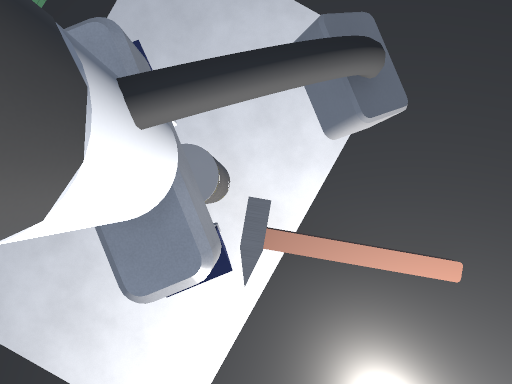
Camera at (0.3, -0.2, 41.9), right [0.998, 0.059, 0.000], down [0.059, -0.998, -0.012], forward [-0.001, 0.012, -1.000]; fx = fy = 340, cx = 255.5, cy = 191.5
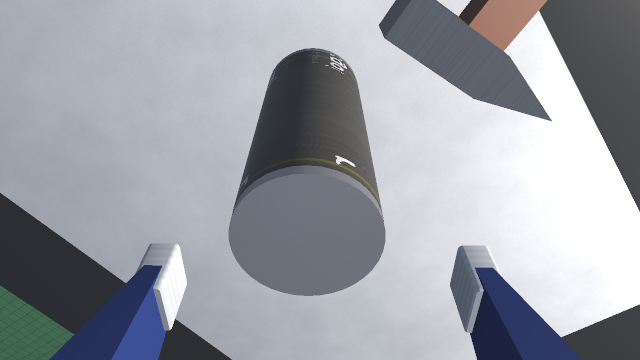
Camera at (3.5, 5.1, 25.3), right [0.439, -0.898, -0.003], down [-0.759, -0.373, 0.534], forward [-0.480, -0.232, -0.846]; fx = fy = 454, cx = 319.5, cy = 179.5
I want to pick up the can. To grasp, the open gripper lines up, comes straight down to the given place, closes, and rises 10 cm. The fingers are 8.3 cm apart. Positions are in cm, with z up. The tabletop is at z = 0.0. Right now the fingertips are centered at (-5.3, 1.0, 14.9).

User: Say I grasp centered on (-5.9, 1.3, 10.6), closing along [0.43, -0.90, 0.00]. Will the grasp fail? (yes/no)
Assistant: no
